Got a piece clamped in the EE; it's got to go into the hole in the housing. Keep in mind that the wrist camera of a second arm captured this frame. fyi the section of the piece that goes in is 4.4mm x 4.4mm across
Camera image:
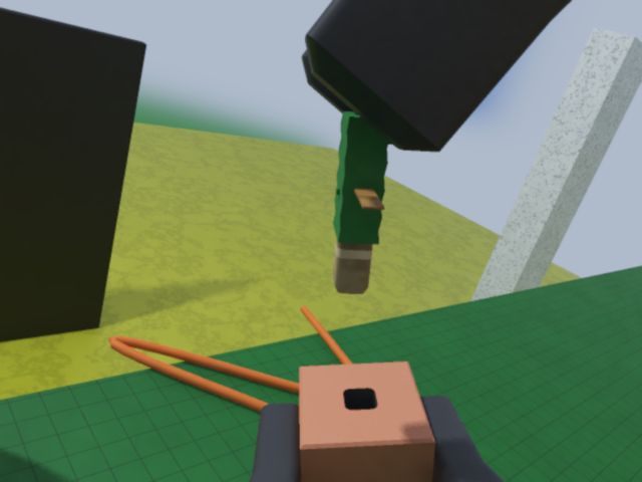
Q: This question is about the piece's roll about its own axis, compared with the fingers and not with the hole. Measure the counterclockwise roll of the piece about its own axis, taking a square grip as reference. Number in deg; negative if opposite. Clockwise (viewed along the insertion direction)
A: 0
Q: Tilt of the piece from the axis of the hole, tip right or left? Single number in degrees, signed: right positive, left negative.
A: -5
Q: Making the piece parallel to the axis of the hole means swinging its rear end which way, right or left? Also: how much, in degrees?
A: 5° left
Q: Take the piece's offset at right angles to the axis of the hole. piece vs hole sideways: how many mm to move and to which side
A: 1.4 mm, right
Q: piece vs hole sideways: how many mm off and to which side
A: 1.4 mm, left
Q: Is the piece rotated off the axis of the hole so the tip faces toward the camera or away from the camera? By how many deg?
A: 5° toward
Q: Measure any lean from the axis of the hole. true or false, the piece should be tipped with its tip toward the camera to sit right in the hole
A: false
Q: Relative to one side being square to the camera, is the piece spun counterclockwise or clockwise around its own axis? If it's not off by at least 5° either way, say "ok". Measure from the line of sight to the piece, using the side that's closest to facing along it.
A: Counterclockwise
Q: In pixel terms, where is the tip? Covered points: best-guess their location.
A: (349, 288)
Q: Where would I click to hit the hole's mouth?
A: (360, 398)
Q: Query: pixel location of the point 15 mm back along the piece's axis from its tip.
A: (359, 175)
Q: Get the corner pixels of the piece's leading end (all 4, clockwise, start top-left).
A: (335, 282), (361, 283), (364, 294), (337, 293)
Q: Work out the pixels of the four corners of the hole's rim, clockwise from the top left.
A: (342, 389), (374, 387), (378, 409), (345, 410)
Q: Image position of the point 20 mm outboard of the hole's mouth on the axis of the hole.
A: (360, 276)
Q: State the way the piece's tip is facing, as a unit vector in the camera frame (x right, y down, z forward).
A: [-0.07, 0.95, 0.31]
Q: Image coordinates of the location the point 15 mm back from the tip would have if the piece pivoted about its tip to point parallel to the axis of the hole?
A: (349, 176)
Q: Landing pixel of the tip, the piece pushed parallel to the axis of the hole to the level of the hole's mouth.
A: (350, 406)
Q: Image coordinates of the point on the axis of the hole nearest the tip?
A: (360, 282)
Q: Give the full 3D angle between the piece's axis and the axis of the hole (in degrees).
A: 7
